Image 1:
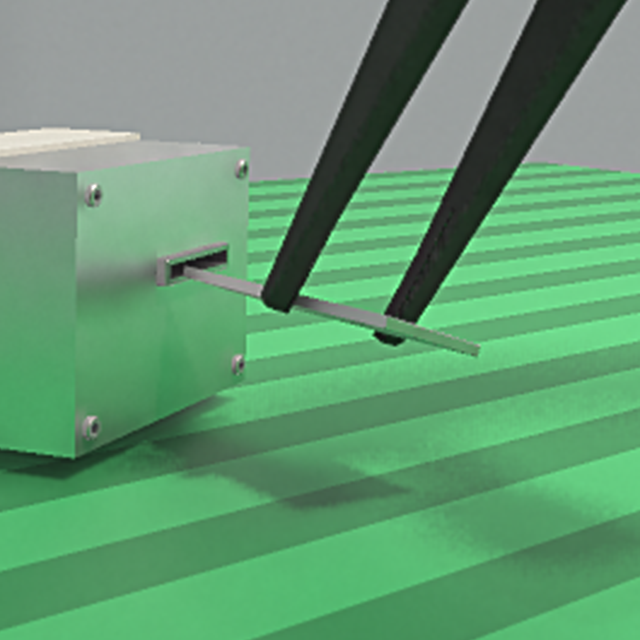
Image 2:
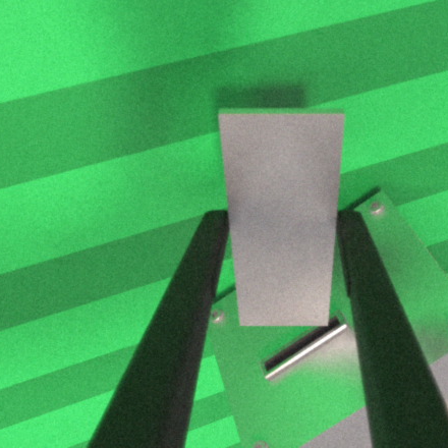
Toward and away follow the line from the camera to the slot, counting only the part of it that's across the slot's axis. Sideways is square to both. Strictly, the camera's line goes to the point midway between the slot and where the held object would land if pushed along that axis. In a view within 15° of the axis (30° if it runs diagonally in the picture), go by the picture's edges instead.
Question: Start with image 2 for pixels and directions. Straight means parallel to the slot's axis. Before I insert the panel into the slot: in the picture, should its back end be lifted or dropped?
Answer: Dropped
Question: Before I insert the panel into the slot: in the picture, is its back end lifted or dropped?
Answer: Lifted
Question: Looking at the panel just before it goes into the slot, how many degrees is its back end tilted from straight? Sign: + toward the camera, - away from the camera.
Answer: +13°
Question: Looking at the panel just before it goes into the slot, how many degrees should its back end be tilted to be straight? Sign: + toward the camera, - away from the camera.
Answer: -13°
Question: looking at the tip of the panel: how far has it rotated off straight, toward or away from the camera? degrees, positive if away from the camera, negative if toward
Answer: +13°
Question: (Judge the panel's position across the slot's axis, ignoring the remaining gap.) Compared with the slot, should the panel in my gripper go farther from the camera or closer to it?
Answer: It should go closer to the camera.
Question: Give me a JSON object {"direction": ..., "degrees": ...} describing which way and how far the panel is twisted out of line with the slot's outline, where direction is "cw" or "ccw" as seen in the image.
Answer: {"direction": "cw", "degrees": 20}
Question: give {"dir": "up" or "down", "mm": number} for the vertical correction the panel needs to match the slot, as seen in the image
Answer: {"dir": "down", "mm": 2}
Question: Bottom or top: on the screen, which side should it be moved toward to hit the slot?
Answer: bottom
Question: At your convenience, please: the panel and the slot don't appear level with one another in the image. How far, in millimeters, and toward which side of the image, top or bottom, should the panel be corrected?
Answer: Toward the bottom, 2 mm
